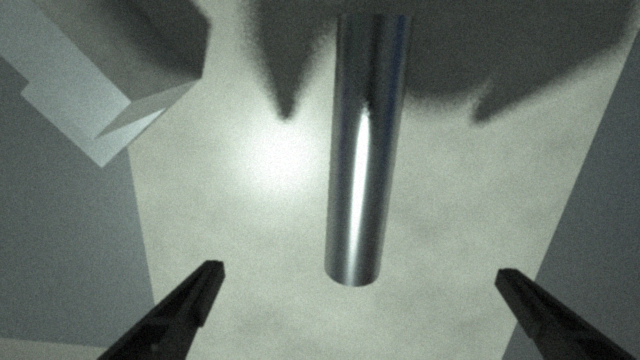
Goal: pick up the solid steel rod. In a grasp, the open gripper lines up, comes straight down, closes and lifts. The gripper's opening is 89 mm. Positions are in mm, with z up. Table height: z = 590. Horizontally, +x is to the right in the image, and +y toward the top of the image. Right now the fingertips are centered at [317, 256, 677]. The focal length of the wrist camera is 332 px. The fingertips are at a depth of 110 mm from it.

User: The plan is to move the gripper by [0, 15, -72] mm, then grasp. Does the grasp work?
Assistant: Yes

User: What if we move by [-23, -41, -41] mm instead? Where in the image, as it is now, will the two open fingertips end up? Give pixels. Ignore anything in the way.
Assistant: [213, 280] and [392, 285]

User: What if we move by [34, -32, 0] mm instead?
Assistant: [324, 340] and [571, 348]

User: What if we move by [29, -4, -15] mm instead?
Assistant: [312, 253] and [554, 259]

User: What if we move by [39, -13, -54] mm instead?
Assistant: [338, 221] and [521, 225]

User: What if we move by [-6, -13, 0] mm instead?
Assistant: [212, 298] and [469, 306]

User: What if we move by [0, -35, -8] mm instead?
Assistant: [241, 326] and [467, 333]
